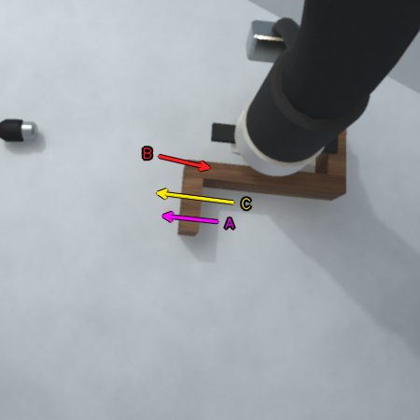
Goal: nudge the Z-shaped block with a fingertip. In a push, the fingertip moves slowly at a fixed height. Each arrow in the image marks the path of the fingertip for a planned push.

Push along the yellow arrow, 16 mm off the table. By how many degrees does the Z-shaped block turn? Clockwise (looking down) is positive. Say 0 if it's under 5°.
7
